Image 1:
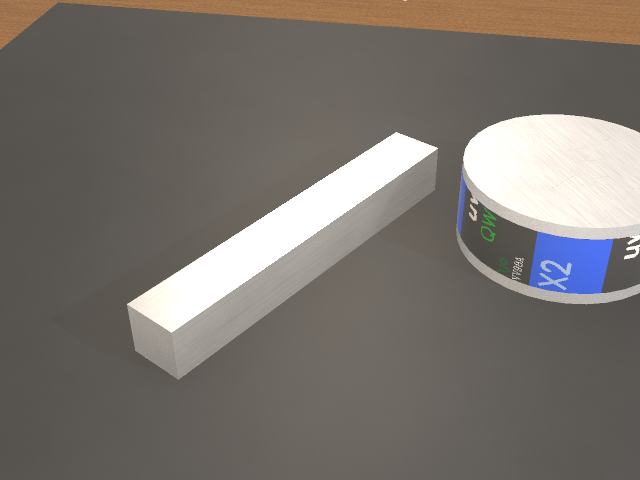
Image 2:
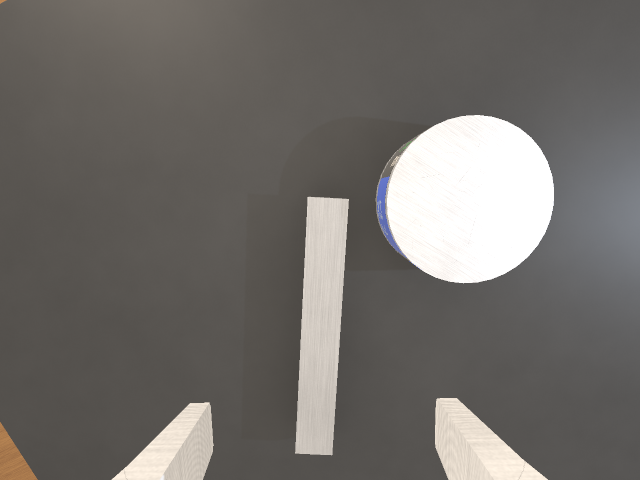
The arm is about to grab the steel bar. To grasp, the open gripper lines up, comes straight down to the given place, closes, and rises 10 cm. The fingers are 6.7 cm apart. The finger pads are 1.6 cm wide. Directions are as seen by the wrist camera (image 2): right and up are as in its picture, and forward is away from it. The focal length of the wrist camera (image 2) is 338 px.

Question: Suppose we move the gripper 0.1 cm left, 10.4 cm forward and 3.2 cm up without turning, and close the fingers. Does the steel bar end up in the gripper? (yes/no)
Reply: yes

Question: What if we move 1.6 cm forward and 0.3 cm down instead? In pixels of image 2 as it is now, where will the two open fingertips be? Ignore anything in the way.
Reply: [226, 408] and [419, 404]

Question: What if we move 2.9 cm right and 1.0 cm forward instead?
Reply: [309, 409] and [511, 405]
